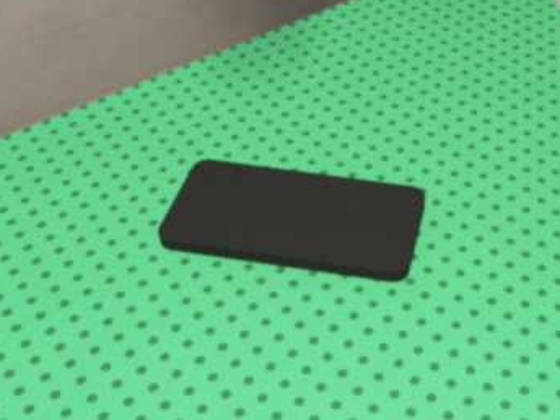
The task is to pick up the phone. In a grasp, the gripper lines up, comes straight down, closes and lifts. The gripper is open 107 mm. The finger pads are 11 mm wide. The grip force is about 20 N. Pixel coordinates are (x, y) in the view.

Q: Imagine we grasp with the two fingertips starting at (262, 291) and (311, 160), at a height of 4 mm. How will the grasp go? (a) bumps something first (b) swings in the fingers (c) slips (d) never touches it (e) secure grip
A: e
